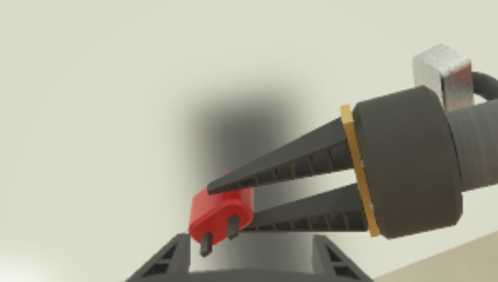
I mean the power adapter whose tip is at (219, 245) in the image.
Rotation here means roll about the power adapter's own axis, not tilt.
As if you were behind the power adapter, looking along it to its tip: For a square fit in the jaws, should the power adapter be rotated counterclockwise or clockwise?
Counterclockwise
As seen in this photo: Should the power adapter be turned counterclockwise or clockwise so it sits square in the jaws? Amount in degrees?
Clockwise, 24°
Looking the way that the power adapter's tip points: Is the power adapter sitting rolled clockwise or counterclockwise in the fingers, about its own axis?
Clockwise
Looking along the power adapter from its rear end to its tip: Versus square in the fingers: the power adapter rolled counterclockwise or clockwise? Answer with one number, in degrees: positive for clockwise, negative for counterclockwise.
24
